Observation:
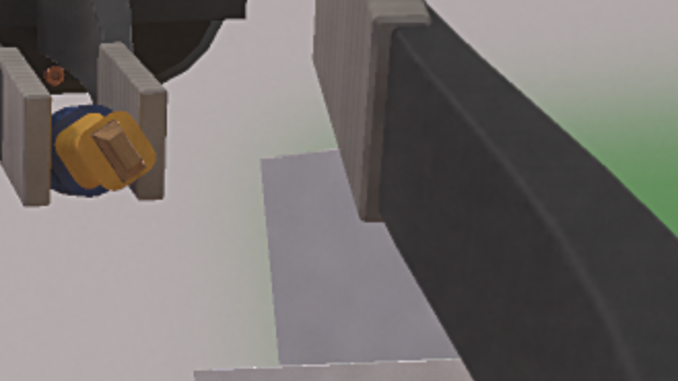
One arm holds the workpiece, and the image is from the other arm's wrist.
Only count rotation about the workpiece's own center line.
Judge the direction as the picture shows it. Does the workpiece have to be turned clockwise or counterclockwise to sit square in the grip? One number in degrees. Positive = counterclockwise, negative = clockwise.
-31.1
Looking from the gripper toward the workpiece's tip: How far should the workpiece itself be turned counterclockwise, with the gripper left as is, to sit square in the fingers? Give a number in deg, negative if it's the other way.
31.1
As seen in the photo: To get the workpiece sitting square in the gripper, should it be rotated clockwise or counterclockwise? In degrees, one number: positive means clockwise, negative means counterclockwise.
31.1
